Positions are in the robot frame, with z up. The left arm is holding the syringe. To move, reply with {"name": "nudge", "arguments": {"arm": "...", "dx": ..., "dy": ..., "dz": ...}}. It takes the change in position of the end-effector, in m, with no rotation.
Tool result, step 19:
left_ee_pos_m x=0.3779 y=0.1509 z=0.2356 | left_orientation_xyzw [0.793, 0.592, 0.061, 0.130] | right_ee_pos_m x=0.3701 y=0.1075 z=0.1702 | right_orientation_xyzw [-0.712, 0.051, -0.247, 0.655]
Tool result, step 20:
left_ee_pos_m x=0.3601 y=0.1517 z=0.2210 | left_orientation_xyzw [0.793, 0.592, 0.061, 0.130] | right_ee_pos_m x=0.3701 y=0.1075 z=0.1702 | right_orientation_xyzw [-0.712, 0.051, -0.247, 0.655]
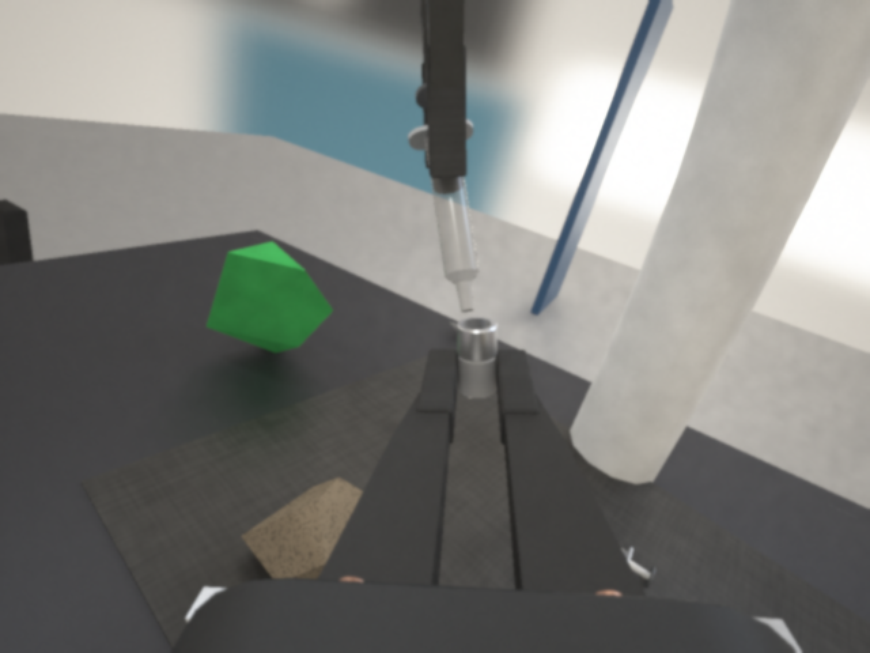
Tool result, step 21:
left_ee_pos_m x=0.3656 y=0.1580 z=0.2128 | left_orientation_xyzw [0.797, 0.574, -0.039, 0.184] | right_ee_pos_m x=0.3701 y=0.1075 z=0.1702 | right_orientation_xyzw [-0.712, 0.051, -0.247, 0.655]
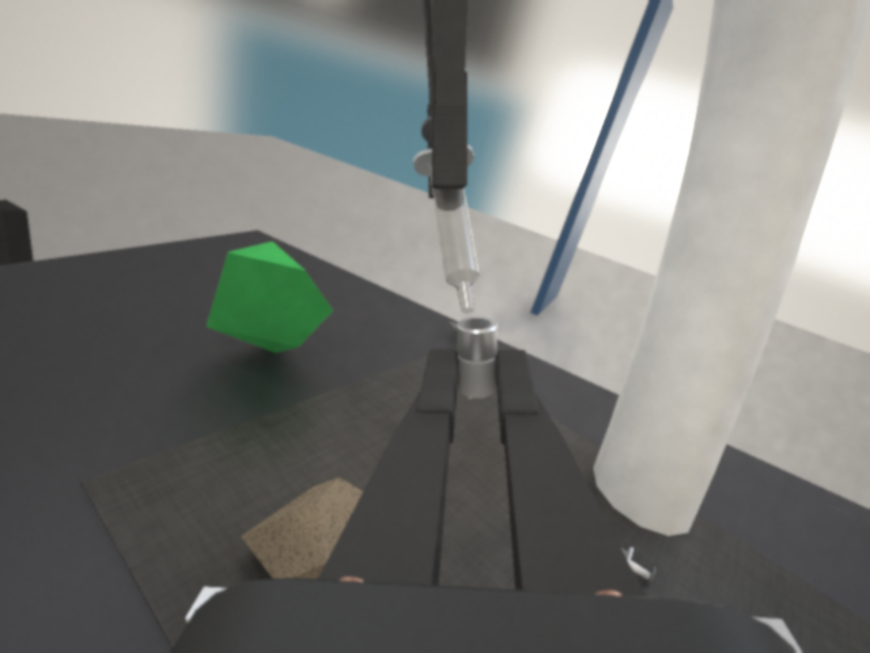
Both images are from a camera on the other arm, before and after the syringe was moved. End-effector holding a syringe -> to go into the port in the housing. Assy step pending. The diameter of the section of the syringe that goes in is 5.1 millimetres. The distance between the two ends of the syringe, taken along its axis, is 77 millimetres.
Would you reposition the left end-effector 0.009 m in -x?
{"name": "nudge", "arguments": {"arm": "left", "dx": -0.0090, "dy": 0.0000, "dz": 0.0000}}
